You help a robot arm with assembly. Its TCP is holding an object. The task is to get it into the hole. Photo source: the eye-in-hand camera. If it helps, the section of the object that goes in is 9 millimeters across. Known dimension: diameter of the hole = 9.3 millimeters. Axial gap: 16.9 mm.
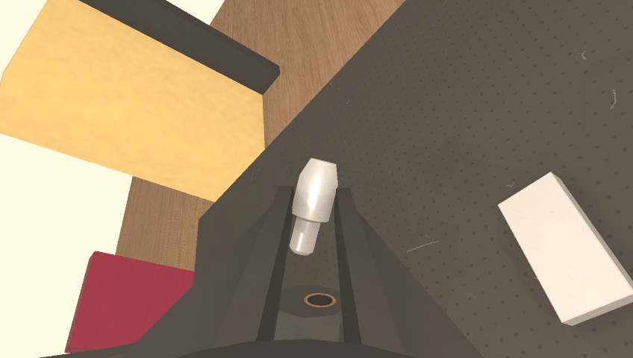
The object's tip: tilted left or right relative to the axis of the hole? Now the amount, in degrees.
12.3 degrees left

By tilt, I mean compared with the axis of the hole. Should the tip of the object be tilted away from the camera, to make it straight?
Yes

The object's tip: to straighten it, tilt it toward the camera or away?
Away, by 2.8°.

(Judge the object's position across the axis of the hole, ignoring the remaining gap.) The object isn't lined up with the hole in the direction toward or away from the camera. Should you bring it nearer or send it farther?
Nearer
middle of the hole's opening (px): (320, 300)
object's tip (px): (300, 252)
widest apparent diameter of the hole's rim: 25 px
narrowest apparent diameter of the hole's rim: 11 px
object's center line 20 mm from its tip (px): (313, 200)
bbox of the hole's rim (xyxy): [307, 294, 332, 305]
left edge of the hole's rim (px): (307, 299)
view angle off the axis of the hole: 65.2 degrees
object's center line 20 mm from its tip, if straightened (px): (301, 199)
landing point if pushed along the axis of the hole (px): (299, 295)
